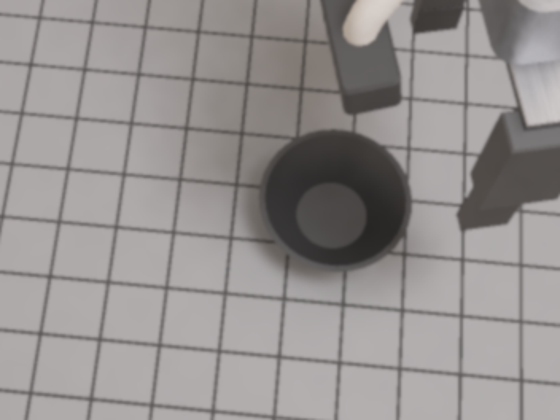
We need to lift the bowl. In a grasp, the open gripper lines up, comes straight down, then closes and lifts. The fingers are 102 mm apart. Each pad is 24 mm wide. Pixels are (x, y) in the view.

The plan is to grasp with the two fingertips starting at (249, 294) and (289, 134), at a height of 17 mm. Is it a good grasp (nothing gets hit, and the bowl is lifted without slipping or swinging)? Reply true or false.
false
